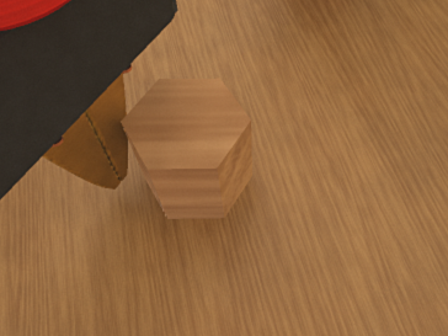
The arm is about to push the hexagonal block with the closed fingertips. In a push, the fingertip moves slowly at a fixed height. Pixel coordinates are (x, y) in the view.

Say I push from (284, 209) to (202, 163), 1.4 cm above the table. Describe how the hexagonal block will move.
It slides along with almost no turn.

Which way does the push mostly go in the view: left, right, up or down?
left
